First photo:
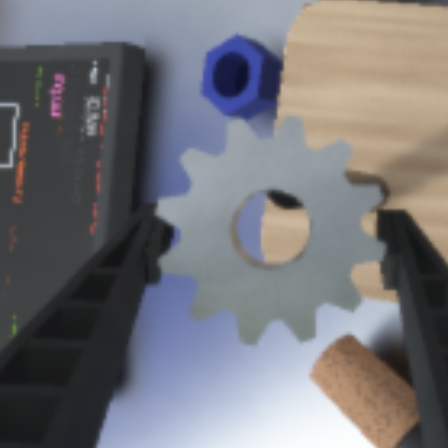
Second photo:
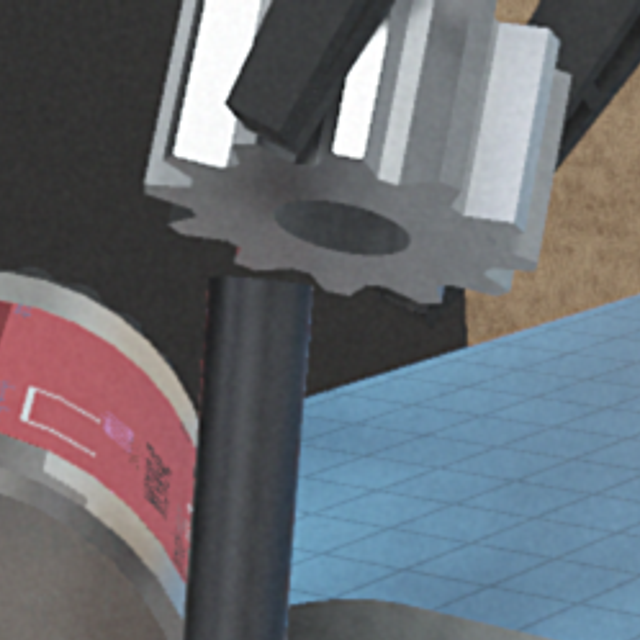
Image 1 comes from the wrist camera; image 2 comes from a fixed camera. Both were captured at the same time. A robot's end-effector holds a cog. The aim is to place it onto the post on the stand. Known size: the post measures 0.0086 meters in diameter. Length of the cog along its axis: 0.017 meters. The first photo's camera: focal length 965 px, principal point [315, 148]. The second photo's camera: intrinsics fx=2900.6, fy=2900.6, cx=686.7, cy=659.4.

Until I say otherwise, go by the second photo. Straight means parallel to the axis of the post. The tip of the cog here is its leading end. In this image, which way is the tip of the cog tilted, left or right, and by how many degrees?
Left, 6 degrees
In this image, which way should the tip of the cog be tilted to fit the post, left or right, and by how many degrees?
Right, 6 degrees
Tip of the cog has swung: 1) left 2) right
1
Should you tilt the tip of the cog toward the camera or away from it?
away
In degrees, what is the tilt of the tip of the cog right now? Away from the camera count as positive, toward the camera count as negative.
-15°
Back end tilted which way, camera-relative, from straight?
Away from the camera.
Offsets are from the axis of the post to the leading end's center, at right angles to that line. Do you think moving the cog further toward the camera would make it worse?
Yes
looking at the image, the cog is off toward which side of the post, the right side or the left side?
the right side
